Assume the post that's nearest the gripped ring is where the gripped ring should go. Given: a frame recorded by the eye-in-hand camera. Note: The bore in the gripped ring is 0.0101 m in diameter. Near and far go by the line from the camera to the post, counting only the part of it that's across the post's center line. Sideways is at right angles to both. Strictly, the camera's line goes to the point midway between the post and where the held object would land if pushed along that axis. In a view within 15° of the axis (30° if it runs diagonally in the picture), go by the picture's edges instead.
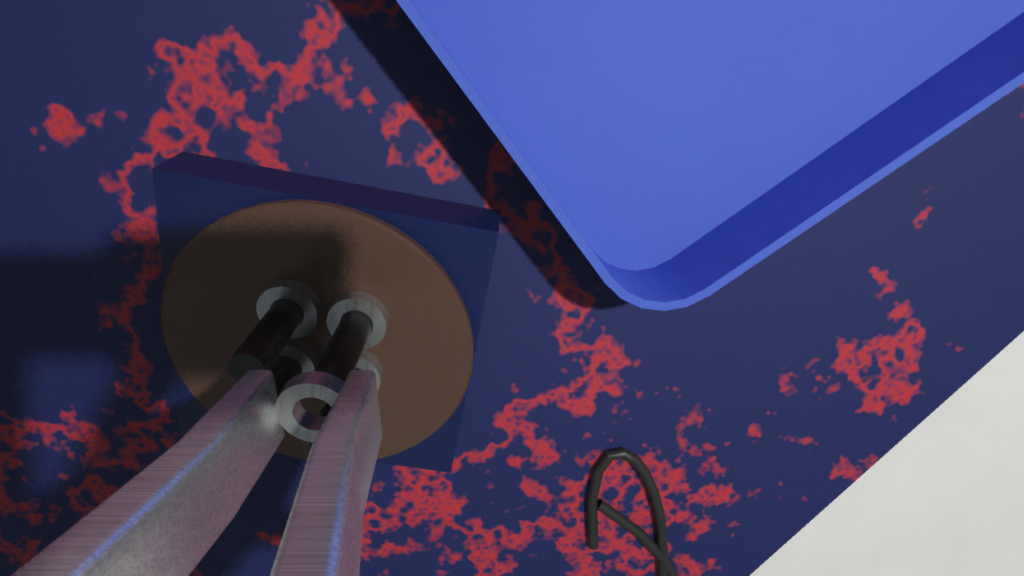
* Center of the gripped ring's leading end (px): (320, 400)
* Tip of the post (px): (329, 382)
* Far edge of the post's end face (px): (322, 395)
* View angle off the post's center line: 40 deg
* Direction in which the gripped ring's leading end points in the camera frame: [0.00, -0.46, 0.89]
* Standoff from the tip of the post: 0.0076 m
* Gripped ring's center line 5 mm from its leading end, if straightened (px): (313, 413)
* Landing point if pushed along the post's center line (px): (329, 381)
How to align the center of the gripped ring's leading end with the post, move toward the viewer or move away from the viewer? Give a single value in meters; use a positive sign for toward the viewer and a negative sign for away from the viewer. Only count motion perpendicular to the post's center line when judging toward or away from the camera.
-0.0002
